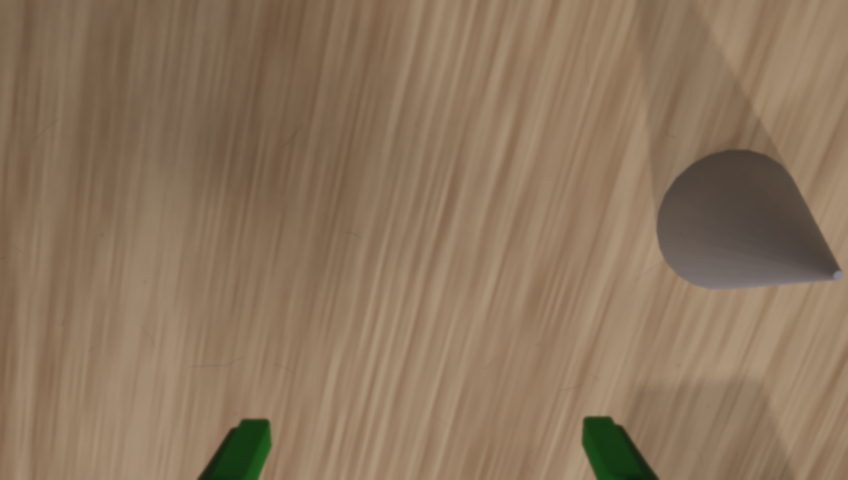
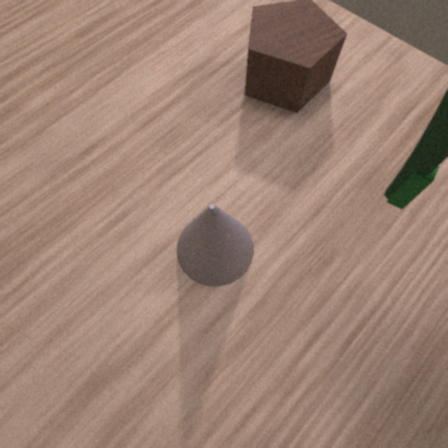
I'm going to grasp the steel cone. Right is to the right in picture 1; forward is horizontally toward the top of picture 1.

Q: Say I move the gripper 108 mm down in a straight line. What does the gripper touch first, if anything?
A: The table
